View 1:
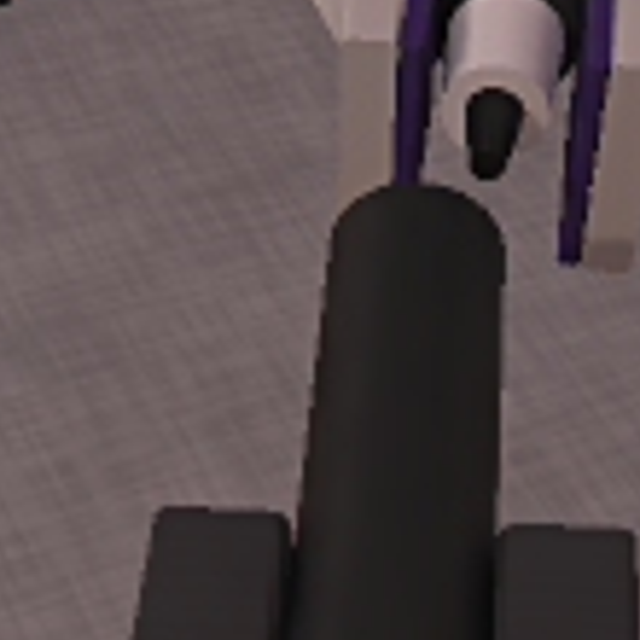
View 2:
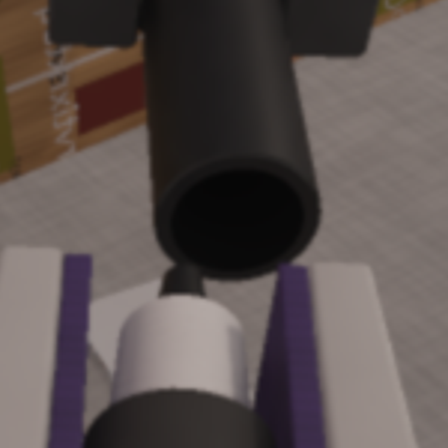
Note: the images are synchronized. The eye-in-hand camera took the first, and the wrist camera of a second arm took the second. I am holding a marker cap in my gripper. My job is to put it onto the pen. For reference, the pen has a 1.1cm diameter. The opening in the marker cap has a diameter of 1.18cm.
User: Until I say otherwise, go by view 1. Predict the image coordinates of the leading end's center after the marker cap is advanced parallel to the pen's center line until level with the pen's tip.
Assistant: x=430, y=175
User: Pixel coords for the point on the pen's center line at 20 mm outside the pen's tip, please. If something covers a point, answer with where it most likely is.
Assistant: x=463, y=321
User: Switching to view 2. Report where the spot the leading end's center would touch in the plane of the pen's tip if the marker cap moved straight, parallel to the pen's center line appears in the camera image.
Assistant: x=238, y=297
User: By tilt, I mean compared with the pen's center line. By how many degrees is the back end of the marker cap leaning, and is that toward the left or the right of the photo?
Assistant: 4°, toward the left.
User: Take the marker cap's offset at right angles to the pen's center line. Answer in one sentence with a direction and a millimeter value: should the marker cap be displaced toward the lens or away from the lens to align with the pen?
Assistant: It should be displaced 2.2 mm toward the lens.
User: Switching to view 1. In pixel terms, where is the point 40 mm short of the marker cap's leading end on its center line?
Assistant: x=389, y=624
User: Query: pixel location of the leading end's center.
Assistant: x=417, y=249
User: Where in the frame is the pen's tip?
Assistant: x=487, y=165
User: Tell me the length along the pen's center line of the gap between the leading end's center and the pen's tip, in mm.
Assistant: 10.0 mm
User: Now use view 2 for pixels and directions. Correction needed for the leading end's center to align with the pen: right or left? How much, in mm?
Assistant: Left, 4.6 mm
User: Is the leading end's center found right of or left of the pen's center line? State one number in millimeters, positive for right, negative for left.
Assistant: 4.6
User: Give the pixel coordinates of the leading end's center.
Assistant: x=237, y=222
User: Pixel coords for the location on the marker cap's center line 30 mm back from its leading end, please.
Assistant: x=213, y=39
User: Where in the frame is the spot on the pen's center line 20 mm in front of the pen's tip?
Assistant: x=185, y=136
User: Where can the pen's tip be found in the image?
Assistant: x=182, y=278
